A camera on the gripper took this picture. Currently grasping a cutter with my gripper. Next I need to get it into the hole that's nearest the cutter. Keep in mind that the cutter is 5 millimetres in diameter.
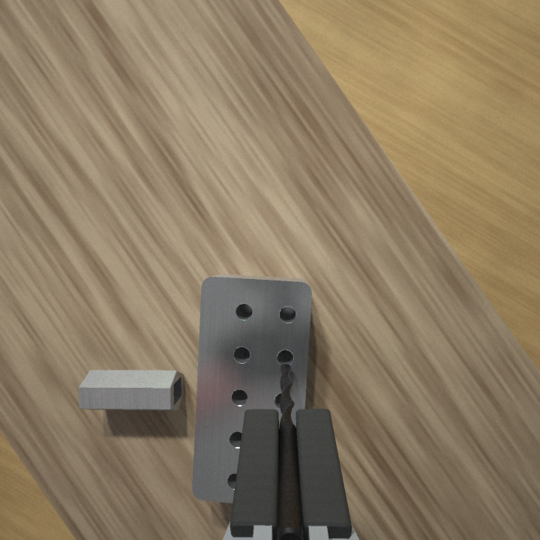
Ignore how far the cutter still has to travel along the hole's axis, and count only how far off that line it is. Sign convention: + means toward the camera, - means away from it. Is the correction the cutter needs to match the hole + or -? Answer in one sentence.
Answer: The correction is +.

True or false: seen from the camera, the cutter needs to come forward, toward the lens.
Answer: True

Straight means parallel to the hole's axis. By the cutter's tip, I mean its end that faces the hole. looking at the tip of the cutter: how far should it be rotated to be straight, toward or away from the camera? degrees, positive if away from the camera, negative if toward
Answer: +7°

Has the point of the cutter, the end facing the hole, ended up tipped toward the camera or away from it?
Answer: Toward the camera

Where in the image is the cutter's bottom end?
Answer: (286, 366)

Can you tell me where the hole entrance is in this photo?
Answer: (285, 358)

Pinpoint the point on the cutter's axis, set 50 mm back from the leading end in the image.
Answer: (288, 460)

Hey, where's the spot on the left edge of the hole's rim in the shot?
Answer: (277, 357)

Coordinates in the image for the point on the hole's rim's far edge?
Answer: (285, 366)

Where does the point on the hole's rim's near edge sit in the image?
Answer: (285, 350)

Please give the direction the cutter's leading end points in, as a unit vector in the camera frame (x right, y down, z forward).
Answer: [0.04, -0.15, 0.99]

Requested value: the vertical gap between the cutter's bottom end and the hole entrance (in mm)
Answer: 2.5 mm

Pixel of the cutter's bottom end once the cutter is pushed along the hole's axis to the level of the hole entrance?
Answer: (286, 364)

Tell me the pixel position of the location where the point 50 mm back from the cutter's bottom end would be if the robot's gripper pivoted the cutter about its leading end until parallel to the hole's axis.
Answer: (285, 438)
